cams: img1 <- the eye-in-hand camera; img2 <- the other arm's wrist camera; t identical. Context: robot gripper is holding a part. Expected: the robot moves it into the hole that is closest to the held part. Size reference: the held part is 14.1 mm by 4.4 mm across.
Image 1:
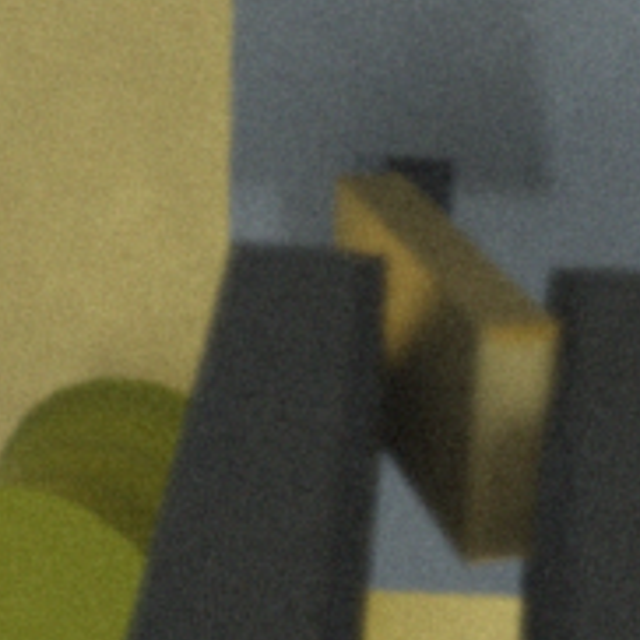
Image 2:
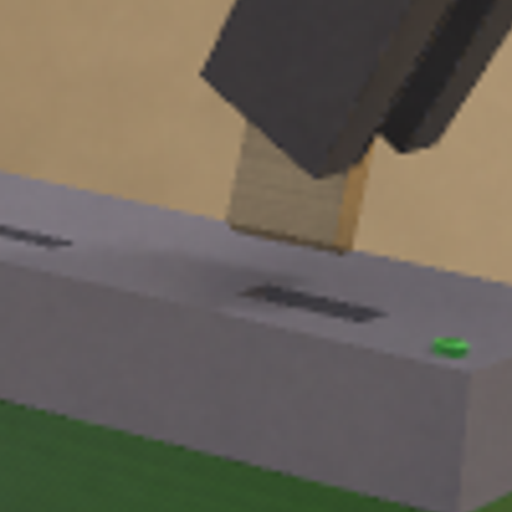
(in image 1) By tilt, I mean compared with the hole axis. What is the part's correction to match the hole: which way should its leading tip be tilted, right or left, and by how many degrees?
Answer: Right, 18.2 degrees

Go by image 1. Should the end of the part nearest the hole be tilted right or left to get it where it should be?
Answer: right

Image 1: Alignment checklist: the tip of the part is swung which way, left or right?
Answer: left

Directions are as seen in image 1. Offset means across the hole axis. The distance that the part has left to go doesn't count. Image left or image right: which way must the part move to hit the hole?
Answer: Image right

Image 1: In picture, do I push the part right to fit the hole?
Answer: Yes

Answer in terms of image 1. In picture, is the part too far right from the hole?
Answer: No

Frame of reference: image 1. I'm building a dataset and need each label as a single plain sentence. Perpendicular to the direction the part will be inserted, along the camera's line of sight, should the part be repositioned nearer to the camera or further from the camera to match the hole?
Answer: It should be repositioned further from the camera.

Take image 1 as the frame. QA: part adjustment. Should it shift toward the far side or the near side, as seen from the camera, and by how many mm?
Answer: Far side, 2.2 mm

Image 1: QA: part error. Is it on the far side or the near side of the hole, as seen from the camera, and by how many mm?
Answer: Near side, 2.2 mm
